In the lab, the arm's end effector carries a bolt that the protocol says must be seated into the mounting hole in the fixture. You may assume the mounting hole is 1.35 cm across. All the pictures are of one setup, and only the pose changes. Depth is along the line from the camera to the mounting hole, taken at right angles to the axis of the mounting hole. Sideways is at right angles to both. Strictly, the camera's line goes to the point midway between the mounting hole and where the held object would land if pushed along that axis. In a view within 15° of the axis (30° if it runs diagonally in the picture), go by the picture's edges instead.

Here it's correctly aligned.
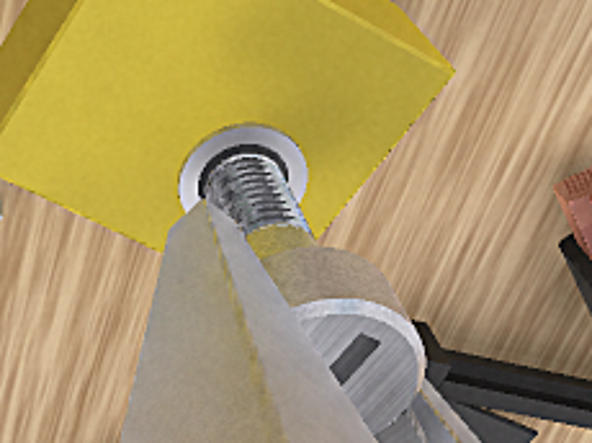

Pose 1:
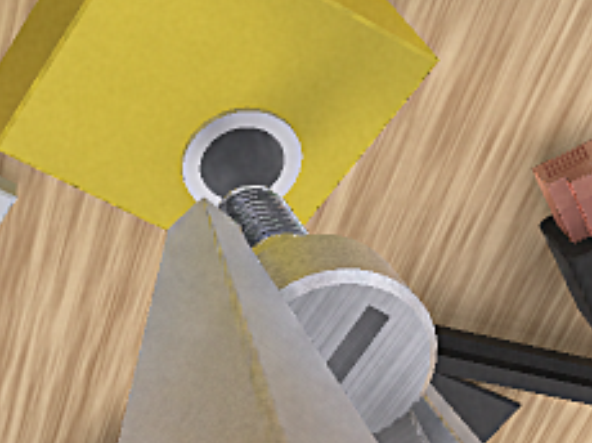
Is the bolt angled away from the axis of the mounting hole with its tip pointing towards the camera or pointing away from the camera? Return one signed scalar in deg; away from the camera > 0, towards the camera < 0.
+10.1
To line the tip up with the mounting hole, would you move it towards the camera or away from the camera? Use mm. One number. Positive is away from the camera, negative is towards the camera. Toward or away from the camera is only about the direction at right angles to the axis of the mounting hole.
-1.0
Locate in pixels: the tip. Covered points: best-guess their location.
(250, 220)
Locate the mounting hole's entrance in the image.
(242, 164)
